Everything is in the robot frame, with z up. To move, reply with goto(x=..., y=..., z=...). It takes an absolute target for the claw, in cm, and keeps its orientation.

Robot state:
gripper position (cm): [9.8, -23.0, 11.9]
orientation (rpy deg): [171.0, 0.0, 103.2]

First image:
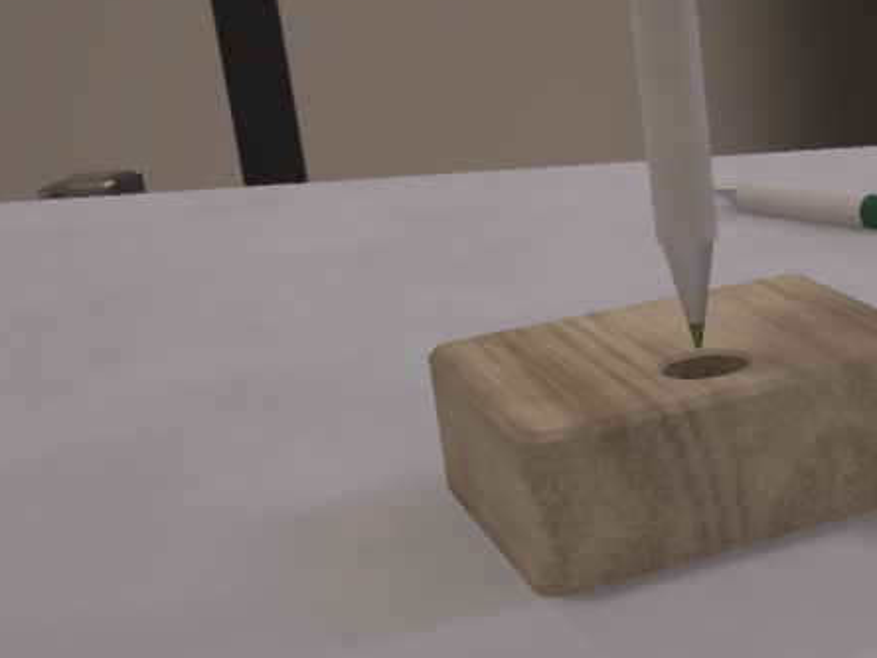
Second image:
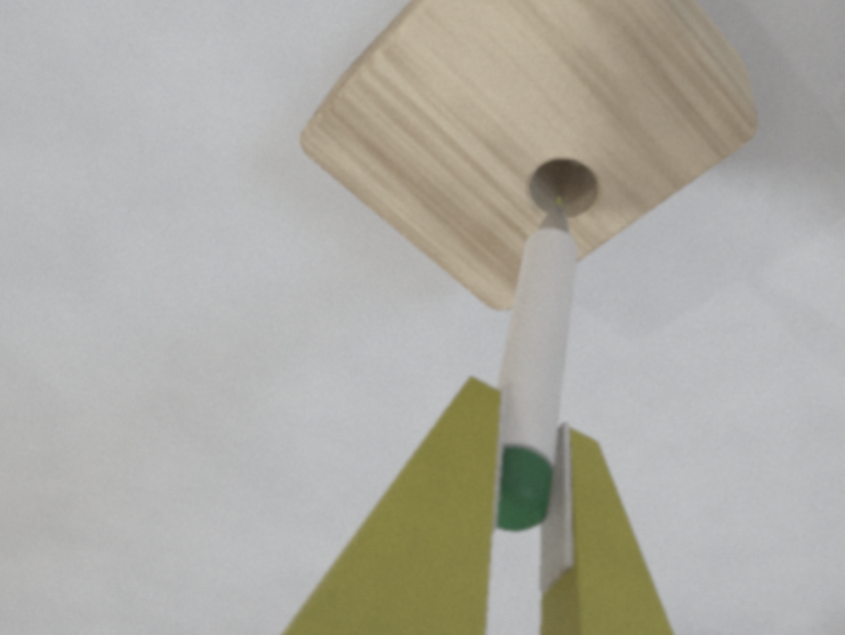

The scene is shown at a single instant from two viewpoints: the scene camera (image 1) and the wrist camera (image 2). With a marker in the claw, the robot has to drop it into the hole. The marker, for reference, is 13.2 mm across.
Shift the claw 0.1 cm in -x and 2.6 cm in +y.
goto(x=9.7, y=-20.4, z=11.9)
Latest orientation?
[171.0, 0.0, 103.2]
